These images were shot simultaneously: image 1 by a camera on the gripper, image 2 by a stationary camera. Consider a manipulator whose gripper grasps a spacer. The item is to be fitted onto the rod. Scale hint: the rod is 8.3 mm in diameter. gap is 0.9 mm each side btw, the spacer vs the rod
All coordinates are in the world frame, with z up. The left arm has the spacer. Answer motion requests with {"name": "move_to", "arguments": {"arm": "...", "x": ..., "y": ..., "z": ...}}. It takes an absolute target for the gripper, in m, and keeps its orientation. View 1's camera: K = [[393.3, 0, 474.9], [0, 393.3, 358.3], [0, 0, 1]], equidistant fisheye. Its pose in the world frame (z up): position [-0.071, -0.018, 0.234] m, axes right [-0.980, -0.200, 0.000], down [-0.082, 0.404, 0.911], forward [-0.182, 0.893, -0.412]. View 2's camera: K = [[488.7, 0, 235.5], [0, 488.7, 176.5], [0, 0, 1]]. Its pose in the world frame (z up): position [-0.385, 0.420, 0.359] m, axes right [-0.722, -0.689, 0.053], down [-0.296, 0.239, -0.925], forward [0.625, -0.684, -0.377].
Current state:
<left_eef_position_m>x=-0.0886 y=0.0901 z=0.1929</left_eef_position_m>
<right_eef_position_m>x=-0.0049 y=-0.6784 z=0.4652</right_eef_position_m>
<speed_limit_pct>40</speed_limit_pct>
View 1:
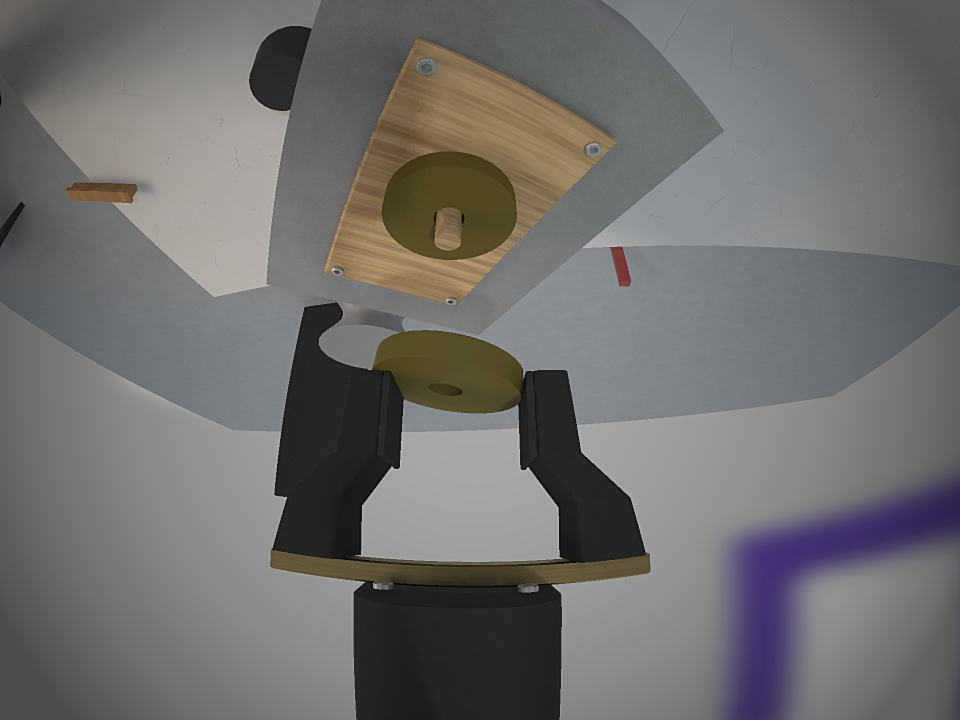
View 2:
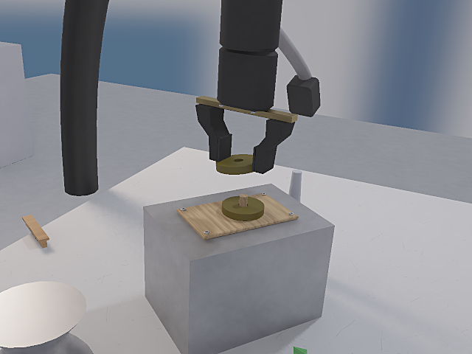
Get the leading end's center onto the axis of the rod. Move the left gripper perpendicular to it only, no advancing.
{"name": "move_to", "arguments": {"arm": "left", "x": -0.0847, "y": 0.0755, "z": 0.1929}}
